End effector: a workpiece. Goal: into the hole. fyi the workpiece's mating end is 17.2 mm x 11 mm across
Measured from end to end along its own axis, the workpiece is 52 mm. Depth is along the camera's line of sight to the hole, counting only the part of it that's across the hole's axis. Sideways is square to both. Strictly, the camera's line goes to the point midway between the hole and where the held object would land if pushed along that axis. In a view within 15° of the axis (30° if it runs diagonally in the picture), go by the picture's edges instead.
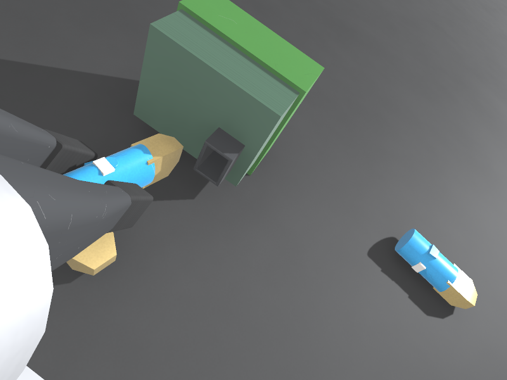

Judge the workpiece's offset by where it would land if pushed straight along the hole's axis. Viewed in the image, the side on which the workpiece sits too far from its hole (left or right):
Left
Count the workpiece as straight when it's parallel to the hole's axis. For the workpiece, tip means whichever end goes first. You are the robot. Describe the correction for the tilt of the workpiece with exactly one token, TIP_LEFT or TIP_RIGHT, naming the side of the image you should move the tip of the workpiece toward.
TIP_LEFT
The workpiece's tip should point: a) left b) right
a
